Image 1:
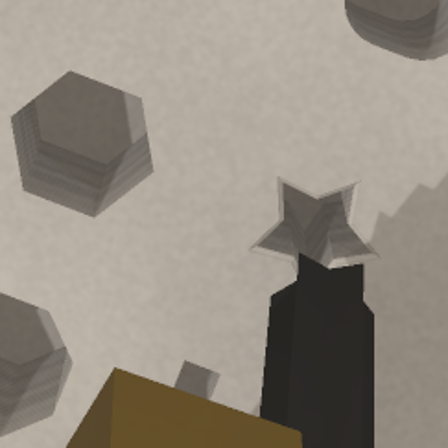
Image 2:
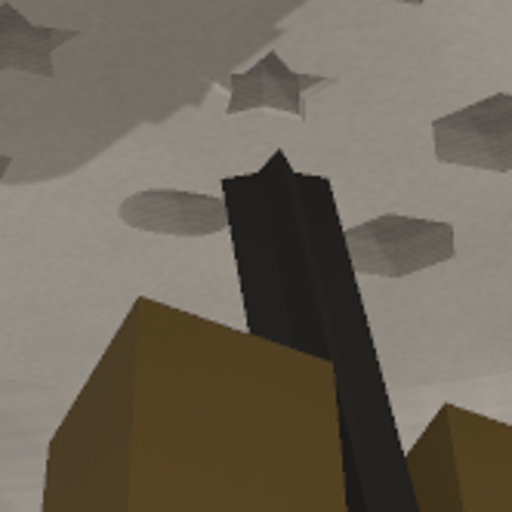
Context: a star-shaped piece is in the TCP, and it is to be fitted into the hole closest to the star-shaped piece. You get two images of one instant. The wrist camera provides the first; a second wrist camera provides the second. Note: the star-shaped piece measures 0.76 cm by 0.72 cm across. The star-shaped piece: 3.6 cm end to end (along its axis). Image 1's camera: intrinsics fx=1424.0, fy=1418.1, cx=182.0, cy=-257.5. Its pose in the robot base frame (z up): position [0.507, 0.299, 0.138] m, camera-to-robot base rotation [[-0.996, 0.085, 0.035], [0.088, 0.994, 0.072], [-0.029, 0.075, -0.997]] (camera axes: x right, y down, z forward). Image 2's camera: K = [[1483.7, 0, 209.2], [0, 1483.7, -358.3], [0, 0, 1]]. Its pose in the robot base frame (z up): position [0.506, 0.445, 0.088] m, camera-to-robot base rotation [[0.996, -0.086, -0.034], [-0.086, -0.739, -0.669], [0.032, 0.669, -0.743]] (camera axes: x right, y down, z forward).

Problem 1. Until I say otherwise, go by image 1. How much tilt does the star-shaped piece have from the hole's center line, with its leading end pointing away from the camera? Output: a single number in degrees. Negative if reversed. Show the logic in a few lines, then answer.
If it were straight, the star-shaped piece would be seen about 26° from end-on
It's seen about 43° from end-on
Its tail end leans 43 - 26 = 17° away from the camera, so its leading end points towards the camera
Answer: -17
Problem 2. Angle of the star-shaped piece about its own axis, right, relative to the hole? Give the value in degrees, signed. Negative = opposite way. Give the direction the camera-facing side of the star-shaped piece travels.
5
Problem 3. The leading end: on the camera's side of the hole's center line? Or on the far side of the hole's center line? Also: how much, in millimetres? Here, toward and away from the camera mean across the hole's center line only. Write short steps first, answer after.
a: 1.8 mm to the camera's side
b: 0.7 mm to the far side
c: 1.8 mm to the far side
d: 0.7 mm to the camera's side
Image 1: leading end at [324, 287], hole at [315, 233]
Image 2: leading end at [271, 186], hole at [266, 91]
Let g be the gap along the axis, d the offset away from image 1's camera, and s the offset to the right in image 1
s ≈ 0.1 mm
In image 1 it looks 3.7 mm out along the axis: 0.4 g + 0.92 d = 3.7
In image 2 it looks 6.3 mm out along the axis: 0.86 g - 0.51 d + 0.05 s = 6.3
Solving: g = 7.7 mm, d = 0.7 mm
Answer: b
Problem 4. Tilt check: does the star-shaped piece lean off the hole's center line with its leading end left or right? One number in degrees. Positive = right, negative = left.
8
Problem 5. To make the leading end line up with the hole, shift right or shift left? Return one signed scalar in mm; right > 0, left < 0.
-0.1
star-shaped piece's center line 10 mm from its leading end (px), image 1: [320, 395]
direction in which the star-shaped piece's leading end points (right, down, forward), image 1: [0.12, -0.37, 0.92]
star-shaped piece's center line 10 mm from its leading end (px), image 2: [297, 303]
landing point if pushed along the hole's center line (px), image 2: [264, 86]
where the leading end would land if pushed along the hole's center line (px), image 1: [317, 241]
